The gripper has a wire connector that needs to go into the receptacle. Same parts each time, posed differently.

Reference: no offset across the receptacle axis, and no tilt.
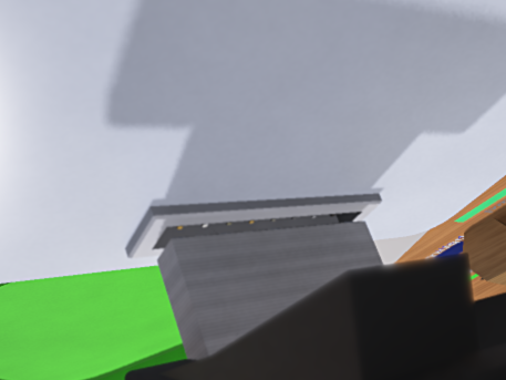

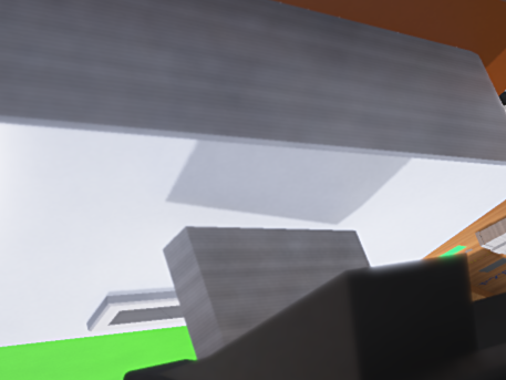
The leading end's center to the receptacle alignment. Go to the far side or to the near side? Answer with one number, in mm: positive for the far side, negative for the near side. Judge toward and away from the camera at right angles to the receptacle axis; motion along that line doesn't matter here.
30.3

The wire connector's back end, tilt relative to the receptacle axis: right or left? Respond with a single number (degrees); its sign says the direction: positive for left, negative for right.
-2

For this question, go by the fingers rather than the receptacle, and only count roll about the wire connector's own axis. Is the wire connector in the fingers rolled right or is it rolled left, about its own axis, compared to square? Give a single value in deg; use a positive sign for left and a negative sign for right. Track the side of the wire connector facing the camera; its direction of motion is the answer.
-11

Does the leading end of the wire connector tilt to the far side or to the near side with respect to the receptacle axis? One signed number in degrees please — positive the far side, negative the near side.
-1
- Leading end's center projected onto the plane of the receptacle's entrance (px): [266, 229]

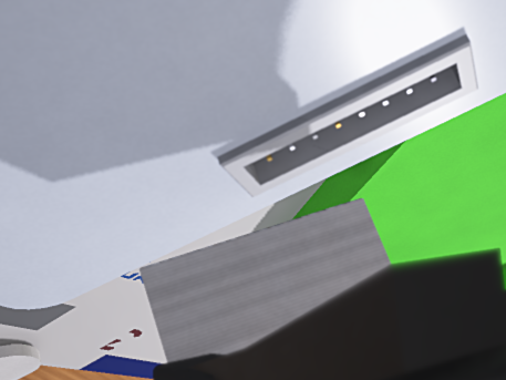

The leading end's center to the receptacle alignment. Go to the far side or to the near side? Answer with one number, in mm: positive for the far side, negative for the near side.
-4.5

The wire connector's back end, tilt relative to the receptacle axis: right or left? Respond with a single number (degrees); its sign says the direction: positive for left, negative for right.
-1

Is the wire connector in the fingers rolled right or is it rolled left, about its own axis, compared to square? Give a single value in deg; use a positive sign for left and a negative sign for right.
29

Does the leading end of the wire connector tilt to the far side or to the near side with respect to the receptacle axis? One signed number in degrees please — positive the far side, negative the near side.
-6
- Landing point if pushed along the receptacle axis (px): [238, 187]

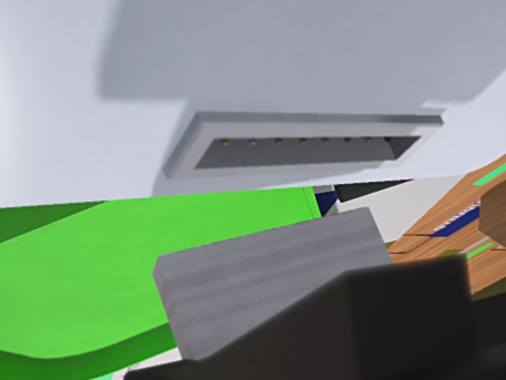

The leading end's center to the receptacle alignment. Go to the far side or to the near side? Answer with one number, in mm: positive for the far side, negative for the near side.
-13.2

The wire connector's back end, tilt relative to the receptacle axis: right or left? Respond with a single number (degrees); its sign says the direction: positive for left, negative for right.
-1

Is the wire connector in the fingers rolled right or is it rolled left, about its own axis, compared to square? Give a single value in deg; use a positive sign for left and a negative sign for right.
12

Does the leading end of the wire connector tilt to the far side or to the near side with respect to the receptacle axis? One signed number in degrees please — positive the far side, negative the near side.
-2
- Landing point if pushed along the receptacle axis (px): [256, 212]

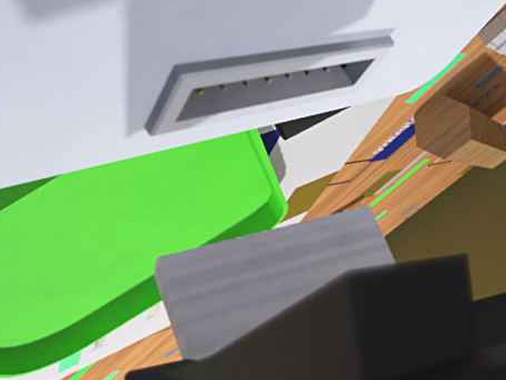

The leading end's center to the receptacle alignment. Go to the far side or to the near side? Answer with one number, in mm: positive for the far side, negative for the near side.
-10.1

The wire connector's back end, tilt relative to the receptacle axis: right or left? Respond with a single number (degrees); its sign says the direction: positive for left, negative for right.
9

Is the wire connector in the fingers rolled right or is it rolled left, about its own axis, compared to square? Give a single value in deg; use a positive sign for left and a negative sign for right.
15

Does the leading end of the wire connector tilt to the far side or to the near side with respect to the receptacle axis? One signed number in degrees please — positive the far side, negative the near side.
8
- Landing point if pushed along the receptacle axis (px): [217, 160]

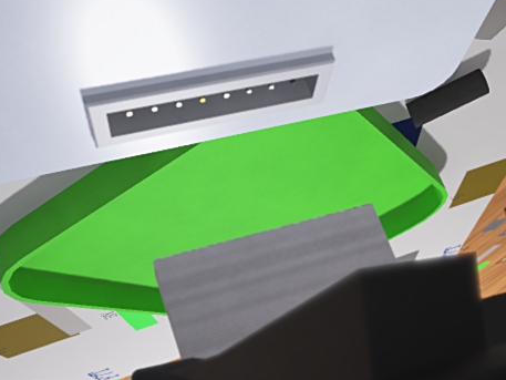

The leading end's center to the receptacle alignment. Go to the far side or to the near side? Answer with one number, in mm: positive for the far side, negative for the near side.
0.0

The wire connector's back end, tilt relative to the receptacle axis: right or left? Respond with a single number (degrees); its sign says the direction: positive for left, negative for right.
0

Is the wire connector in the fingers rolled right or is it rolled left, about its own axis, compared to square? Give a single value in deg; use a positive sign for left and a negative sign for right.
21

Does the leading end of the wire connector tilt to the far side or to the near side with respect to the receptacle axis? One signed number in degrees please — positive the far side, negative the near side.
0
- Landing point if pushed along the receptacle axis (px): [217, 105]

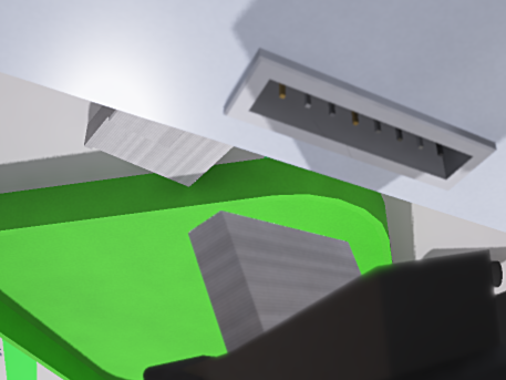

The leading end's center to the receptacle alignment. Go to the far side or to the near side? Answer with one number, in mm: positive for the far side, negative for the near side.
-13.3

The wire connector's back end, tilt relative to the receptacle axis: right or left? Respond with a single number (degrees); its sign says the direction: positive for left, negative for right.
-17

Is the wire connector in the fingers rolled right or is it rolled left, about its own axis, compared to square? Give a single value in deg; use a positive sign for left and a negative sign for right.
-25

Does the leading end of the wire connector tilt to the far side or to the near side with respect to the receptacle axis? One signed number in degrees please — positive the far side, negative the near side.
-12
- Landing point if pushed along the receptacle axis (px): [277, 191]
